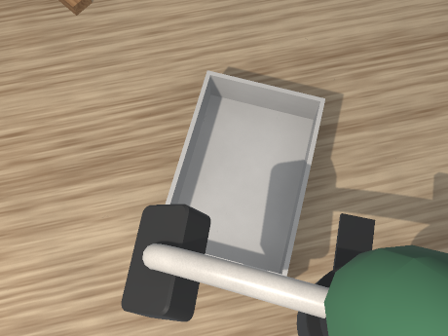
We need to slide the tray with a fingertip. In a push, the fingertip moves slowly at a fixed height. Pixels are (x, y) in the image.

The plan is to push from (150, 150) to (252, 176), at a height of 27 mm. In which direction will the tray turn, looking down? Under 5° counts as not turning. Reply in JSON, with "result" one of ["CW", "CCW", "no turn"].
{"result": "no turn"}
